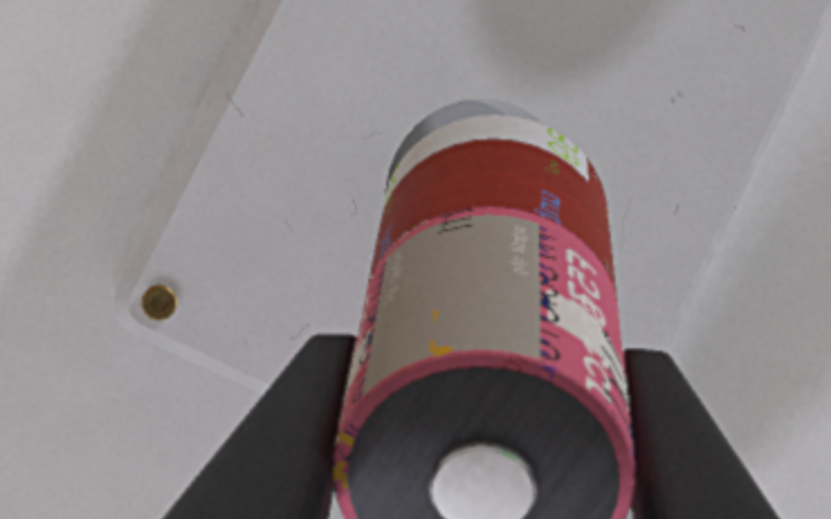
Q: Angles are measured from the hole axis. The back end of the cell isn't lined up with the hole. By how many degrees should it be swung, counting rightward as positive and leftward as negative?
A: +15°

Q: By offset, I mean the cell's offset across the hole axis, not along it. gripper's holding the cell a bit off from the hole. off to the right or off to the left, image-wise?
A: to the left

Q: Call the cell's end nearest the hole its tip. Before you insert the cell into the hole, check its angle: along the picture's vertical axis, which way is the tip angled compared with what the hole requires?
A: Up

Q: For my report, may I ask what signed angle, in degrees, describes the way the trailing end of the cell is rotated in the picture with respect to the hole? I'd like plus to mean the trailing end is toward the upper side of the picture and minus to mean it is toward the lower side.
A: -23°

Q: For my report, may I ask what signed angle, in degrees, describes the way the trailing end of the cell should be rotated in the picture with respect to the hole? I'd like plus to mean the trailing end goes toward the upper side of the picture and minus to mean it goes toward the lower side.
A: +23°
